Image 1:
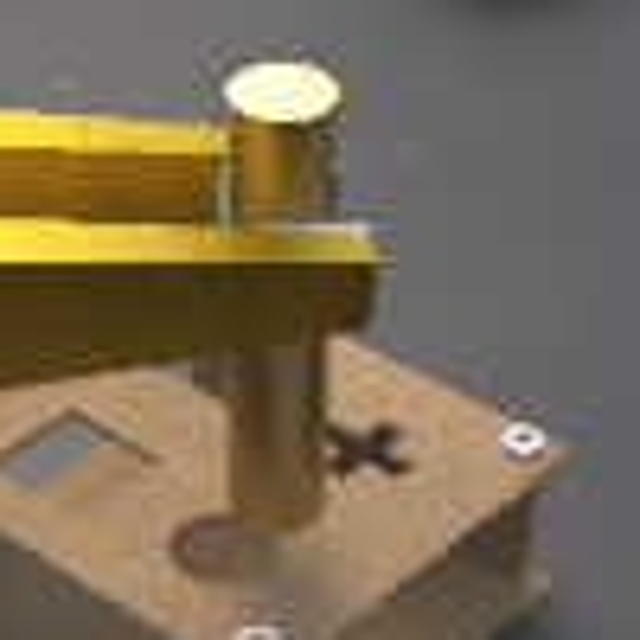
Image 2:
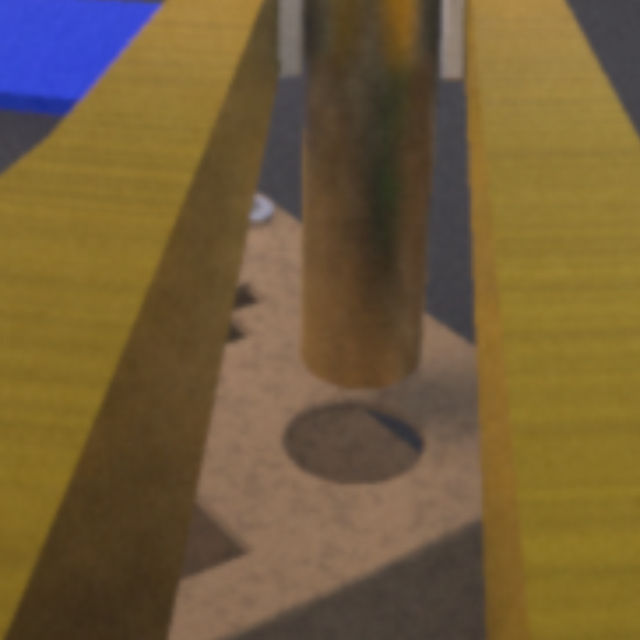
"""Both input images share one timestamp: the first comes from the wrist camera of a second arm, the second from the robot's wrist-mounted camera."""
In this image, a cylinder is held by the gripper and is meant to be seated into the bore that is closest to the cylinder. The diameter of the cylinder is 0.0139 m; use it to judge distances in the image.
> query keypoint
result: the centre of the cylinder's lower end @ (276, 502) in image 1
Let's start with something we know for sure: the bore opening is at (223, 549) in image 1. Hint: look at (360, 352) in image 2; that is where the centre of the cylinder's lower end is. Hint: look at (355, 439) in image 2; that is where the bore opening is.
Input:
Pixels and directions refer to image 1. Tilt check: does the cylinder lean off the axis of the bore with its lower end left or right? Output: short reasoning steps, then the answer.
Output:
Lower end at (276, 502)
50 mm back along its center line: (281, 205)
If it were straight, that would be at (294, 198)
The difference has a component of 13.5 px left
At about 7.7 px/mm, that's 13.5 / 7.7 = 1.8 mm
Its top leans asin(1.8 / 50) = 2° that way, so its lower end points right
Answer: Right
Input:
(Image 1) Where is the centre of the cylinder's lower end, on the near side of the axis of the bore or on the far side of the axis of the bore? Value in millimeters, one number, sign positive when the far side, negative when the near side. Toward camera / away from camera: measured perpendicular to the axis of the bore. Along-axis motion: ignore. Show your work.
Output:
Image 1: lower end at (276, 502), bore at (223, 549)
Image 2: lower end at (360, 352), bore at (355, 439)
Let g be the gap along the axis, d the offset away from image 1's camera, and s the offset to the right in image 1
s ≈ 7.0 mm
In image 1 it looks 6.8 mm out along the axis: 0.77 g + 0.63 d - 0.01 s = 6.8
In image 2 it looks 0.5 mm across the axis (right is positive): -0.96 d + 0.26 s = 0.5
Solving: g = 7.8 mm, d = 1.4 mm
Answer: +1.4
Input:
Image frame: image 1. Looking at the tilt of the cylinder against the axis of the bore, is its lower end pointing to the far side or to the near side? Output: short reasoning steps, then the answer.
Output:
Lower end at (276, 502)
50 mm back along its center line: (281, 205)
If it were straight, that would be at (294, 198)
The difference has a component of 6.5 px to the near side
At about 3.96 px/mm, that's 6.5 / 3.96 = 1.6 mm
Its top leans asin(1.6 / 50) = 2° that way, so its lower end points to the far side
Answer: Far side
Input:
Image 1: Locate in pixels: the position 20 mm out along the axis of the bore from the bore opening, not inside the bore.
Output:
(229, 435)
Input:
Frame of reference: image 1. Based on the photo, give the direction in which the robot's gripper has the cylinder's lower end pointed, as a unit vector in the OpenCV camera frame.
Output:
[0.01, 0.84, 0.54]
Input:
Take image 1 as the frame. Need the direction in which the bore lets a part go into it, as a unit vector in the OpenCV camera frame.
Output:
[-0.03, 0.86, 0.51]
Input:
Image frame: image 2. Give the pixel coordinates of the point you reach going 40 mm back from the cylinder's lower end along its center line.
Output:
(371, 58)
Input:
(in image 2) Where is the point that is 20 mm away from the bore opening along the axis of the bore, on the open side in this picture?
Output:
(356, 303)
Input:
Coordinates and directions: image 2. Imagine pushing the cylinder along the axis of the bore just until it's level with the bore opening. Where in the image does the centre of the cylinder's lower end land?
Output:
(360, 401)
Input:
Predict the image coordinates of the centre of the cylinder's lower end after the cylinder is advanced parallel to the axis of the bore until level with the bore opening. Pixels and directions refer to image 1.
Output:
(273, 545)
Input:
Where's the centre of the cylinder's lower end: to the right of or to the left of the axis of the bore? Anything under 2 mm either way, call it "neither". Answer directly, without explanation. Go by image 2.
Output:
neither
